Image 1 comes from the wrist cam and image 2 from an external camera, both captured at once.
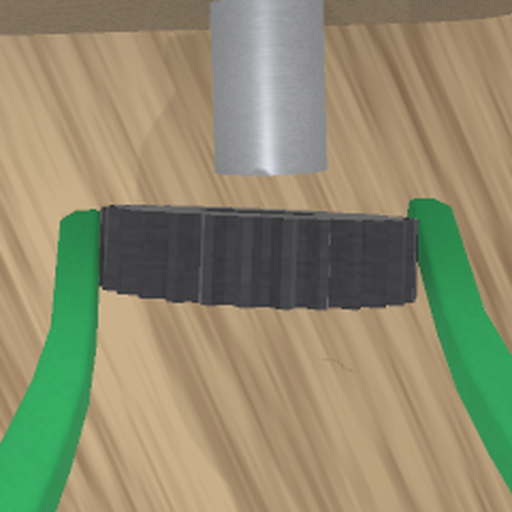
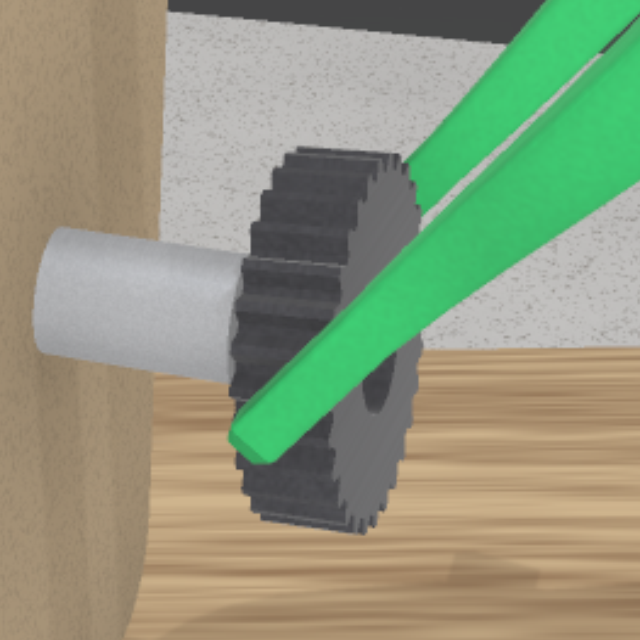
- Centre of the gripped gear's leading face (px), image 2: [288, 333]
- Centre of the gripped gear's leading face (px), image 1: [258, 212]
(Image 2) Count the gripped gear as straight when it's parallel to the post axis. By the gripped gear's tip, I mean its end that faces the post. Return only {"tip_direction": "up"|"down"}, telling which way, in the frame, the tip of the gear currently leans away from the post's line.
{"tip_direction": "down"}
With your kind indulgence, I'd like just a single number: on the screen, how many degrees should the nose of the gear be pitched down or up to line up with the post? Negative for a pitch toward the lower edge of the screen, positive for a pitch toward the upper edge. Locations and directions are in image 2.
+3°
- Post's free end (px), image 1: [270, 170]
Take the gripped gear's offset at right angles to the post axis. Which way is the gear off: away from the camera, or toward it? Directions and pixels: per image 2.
toward
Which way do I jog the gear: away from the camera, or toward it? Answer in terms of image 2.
away
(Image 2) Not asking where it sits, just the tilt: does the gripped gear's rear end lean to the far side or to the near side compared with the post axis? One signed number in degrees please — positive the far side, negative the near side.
-6
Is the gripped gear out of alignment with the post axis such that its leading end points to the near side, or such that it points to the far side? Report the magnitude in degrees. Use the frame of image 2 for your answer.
Far side, 6°
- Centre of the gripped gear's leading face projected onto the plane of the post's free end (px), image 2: [239, 325]
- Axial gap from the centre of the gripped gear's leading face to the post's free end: 5.0 mm
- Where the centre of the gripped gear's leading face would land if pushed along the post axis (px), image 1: [257, 170]
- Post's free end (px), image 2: [243, 319]
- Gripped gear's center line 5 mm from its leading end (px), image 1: [256, 253]
